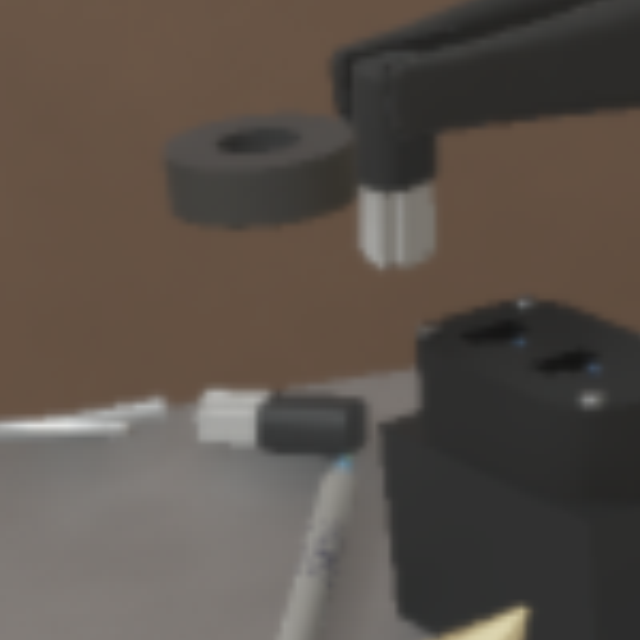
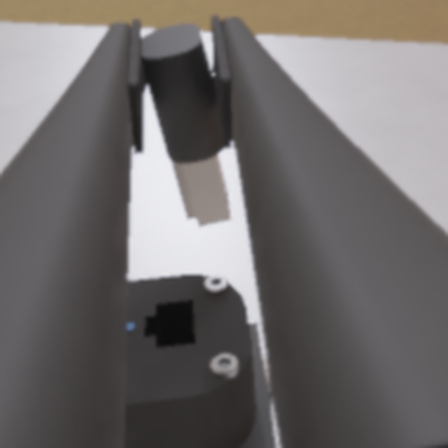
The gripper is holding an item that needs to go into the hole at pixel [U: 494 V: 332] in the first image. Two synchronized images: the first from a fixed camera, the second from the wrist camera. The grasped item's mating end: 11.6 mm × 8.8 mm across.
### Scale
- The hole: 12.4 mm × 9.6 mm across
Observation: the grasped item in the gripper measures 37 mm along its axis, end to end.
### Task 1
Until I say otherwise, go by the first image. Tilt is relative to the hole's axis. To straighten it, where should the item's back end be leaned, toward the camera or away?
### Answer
It should be leaned away from the camera.
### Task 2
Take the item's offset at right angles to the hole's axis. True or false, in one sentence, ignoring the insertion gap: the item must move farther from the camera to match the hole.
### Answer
False, it must not move farther from the camera.
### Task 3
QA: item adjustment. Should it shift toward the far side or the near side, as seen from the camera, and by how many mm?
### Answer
Near side, 0.8 mm
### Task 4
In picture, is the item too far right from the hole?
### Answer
No
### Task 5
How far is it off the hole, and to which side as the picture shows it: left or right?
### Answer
16.6 mm to the left
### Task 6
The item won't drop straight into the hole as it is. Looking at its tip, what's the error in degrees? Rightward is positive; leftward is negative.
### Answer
-3°
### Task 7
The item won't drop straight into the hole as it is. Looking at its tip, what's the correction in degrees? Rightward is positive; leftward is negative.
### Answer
+3°
